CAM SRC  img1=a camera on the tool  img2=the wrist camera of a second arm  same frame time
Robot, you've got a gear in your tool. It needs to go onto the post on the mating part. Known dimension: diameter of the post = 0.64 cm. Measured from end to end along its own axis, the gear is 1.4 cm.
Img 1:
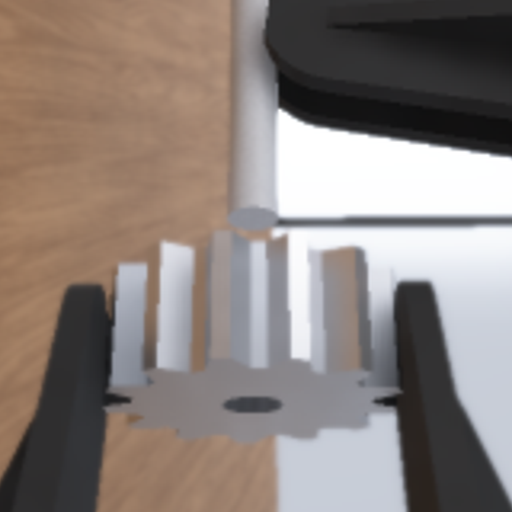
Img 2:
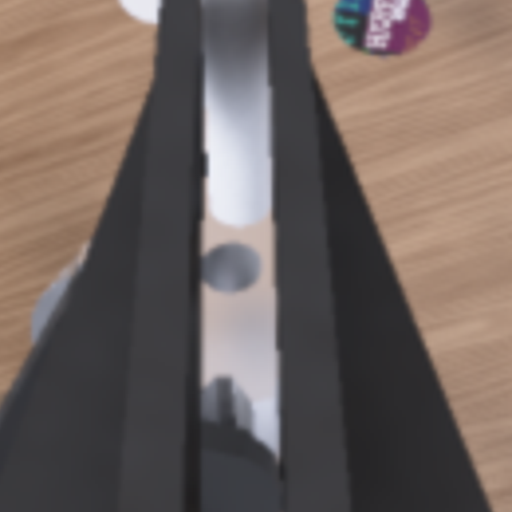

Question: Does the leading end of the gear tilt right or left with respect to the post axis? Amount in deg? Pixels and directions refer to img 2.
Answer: left, 2 degrees

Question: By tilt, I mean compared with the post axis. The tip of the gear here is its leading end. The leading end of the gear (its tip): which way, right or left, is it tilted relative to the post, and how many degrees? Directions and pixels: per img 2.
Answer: Left, 2°

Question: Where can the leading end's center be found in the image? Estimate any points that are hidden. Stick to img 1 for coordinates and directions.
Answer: [252, 288]

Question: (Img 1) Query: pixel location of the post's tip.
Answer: [253, 218]

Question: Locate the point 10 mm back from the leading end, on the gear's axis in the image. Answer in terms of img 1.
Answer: [252, 371]

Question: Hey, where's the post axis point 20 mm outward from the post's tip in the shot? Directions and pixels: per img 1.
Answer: [253, 376]

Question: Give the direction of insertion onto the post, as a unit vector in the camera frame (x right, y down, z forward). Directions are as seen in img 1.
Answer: [-0.02, -0.84, 0.54]

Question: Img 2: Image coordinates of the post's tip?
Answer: [240, 201]

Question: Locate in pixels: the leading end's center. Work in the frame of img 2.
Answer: [231, 267]

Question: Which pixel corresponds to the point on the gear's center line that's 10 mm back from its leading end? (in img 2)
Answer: [236, 330]

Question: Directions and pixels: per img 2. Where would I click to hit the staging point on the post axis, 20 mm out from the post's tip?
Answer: [244, 331]

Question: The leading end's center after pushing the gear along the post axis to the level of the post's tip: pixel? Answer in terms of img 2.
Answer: [228, 202]

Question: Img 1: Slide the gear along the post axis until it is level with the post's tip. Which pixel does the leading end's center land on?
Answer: [252, 214]
